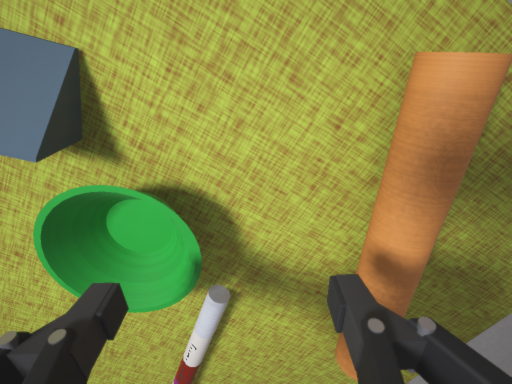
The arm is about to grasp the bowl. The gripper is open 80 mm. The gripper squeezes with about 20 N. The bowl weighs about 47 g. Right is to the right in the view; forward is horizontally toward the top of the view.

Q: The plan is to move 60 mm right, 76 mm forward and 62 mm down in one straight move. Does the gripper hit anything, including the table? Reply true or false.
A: true

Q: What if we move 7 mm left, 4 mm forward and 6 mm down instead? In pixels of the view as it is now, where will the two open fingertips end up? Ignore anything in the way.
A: [113, 276] and [309, 269]

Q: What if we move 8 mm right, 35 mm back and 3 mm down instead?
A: [161, 344] and [334, 338]

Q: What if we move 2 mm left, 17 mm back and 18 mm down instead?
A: [145, 290] and [310, 284]

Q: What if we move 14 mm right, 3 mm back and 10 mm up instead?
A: [154, 322] and [372, 315]
